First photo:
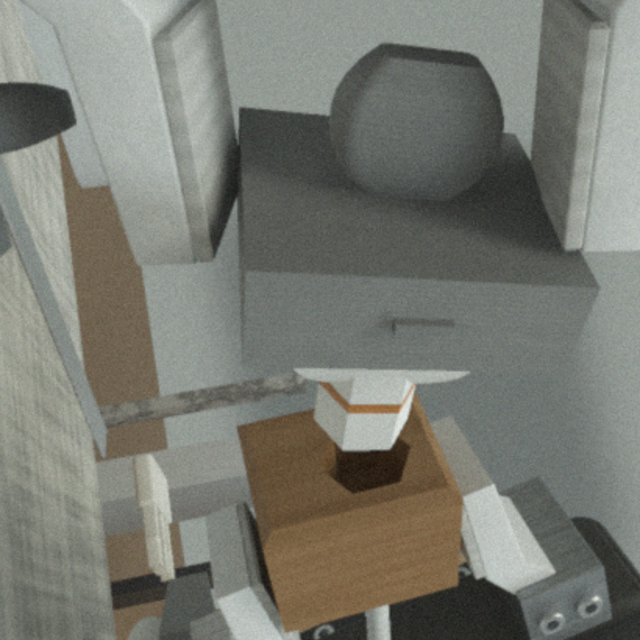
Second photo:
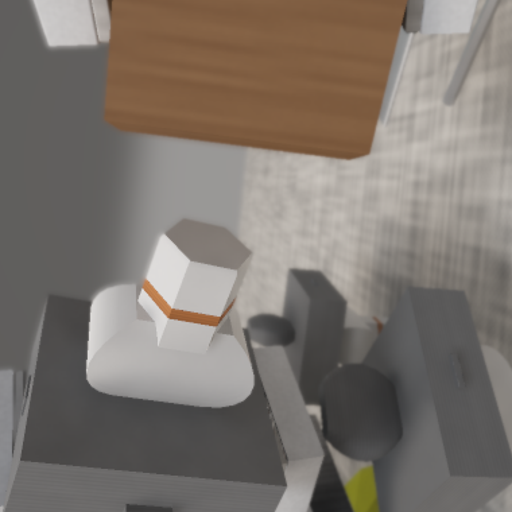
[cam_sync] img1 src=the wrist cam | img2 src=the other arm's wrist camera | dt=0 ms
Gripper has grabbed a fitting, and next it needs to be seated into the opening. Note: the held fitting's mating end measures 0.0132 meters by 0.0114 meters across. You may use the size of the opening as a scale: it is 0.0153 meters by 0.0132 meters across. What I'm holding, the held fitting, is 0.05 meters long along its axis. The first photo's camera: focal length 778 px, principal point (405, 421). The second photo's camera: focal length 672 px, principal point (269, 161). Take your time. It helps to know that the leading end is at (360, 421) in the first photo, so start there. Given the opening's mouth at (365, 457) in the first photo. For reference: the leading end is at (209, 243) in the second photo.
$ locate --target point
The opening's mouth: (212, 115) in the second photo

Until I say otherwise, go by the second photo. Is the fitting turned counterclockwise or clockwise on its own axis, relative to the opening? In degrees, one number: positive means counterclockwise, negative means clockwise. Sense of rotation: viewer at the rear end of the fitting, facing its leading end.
-8

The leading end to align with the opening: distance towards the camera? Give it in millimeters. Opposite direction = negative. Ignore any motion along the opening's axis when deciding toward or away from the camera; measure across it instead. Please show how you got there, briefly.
The second photo: leading end at (209, 243), opening at (212, 115)
The first photo: leading end at (360, 421), opening at (365, 457)
Let g be the gap along the axis, d the offset away from the second photo's camera, and s the offset to the right in the second photo
s ≈ 1.9 mm
In the second photo it looks 17.0 mm out along the axis: 0.94 g - 0.34 d = 17.0
In the first photo it looks 5.0 mm out along the axis: 0.65 g + 0.74 d - 0.19 s = 5.0
Solving: g = 15.7 mm, d = -6.6 mm
Answer: -6.6

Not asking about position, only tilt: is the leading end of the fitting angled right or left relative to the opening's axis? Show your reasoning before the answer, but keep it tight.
Leading end at (209, 243)
30 mm back along its center line: (145, 410)
If it were straight, that would be at (183, 413)
The difference has a component of 37.9 px left
At about 6.69 px/mm, that's 37.9 / 6.69 = 5.7 mm
Its rear end leans asin(5.7 / 30) = 11° that way, so its leading end points right
Answer: Right

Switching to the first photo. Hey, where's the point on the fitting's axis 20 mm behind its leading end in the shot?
(382, 306)

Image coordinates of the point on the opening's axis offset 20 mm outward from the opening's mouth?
(358, 365)

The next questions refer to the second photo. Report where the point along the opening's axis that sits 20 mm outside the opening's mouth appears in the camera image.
(195, 244)

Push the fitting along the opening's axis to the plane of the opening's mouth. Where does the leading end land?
(225, 134)

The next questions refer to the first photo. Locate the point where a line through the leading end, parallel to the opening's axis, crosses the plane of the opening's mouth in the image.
(366, 490)

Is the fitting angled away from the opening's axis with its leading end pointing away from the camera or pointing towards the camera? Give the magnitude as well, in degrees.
1° towards

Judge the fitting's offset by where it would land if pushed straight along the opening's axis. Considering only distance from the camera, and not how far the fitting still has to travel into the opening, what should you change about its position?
Move it farther from the camera
